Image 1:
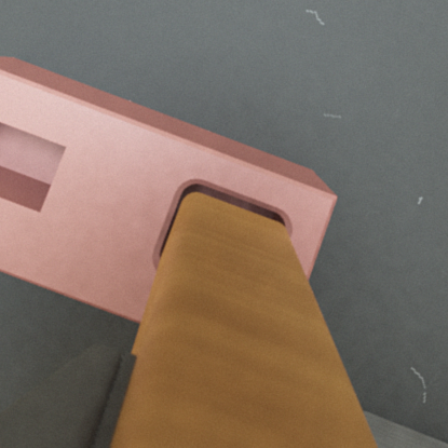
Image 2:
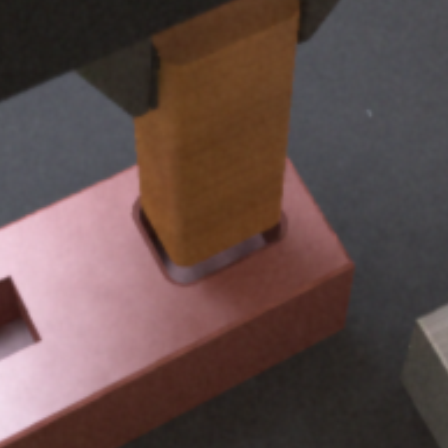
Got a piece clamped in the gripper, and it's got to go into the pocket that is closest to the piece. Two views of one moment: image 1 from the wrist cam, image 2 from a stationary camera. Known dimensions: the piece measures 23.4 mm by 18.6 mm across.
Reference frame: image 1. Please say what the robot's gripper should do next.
It's lined up and straight, so push it straight in.
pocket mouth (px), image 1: (222, 243)
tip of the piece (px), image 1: (224, 250)
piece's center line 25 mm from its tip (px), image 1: (225, 306)
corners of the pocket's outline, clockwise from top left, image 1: (186, 180), (291, 219), (259, 307), (153, 267)
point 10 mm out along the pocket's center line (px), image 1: (223, 260)
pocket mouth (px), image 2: (209, 217)
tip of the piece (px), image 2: (210, 206)
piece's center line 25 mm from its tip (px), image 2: (210, 144)
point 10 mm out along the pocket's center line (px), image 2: (209, 194)
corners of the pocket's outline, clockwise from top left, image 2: (132, 204), (241, 153), (288, 231), (177, 286)
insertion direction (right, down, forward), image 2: [-0.04, 0.57, 0.82]
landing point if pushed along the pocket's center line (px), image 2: (210, 217)
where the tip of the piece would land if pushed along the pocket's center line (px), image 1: (223, 243)
